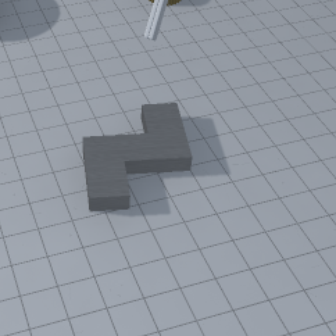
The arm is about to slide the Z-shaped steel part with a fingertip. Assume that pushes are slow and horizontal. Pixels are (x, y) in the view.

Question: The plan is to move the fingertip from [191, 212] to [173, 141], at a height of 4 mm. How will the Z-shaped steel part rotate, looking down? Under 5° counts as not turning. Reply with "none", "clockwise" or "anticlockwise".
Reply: anticlockwise
